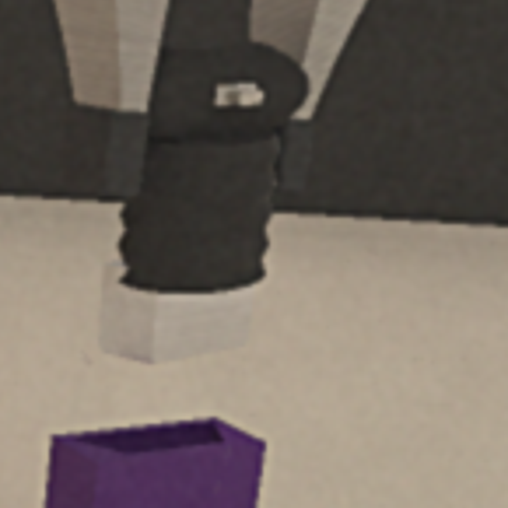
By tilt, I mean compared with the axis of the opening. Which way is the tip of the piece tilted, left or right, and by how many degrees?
Right, 2 degrees

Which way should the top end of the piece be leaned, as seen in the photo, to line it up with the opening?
Right

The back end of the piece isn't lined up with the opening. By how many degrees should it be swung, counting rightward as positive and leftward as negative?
+2°

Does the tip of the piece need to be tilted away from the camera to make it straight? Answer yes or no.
no

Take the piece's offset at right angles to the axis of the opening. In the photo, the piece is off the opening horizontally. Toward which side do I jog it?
The left side
